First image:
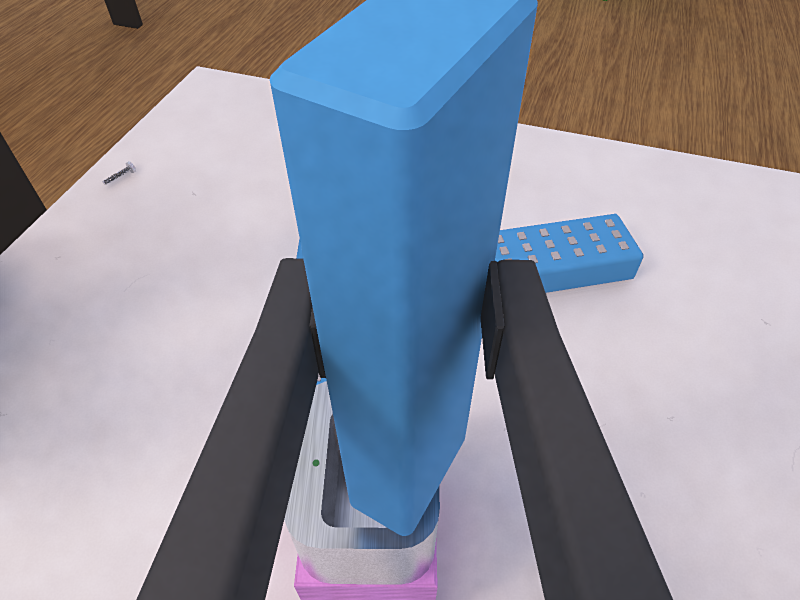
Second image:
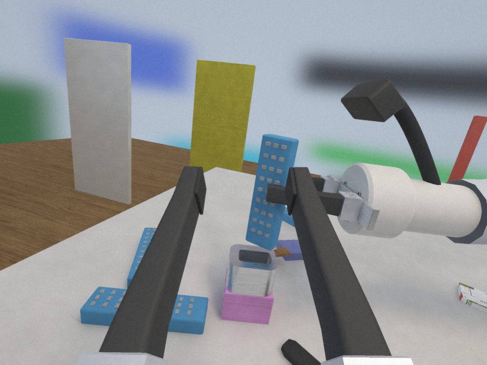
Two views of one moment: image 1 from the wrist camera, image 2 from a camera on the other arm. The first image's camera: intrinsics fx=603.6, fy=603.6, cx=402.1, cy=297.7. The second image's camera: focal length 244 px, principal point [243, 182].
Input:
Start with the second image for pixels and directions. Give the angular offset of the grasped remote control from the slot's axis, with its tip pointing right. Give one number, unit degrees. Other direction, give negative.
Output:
-1
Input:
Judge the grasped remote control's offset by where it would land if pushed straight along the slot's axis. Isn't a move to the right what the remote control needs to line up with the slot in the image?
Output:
No
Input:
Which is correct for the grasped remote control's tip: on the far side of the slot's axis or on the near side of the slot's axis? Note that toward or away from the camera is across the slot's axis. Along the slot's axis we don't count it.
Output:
far side
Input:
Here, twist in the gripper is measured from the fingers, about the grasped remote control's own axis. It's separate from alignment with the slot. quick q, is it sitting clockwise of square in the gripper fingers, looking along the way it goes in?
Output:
yes
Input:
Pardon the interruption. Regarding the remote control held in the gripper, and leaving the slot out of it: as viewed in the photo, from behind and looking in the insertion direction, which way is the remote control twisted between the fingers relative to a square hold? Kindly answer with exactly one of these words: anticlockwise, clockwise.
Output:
clockwise
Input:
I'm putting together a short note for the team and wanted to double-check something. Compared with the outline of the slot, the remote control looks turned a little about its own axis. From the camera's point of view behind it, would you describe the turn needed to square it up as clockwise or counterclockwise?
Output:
Counterclockwise
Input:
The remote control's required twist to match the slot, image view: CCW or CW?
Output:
CCW
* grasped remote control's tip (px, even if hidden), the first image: [409, 468]
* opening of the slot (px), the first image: [363, 463]
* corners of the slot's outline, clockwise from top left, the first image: [331, 407], [401, 408], [400, 527], [319, 527]
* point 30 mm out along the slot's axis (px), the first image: [357, 411]
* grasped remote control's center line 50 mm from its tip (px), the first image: [410, 366]
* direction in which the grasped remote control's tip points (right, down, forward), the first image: [0.00, 0.64, 0.77]
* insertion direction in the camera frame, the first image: [0.00, 0.64, 0.77]
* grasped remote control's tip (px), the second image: [261, 242]
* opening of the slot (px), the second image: [255, 256]
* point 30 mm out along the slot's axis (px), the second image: [259, 232]
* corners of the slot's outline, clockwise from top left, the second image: [238, 249], [270, 252], [272, 264], [238, 260]
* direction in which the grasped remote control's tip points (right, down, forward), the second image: [-0.14, 0.94, 0.30]
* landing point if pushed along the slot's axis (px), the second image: [259, 250]
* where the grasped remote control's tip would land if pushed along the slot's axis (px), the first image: [408, 484]
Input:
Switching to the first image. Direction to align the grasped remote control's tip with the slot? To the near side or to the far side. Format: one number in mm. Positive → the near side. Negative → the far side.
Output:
-7.0
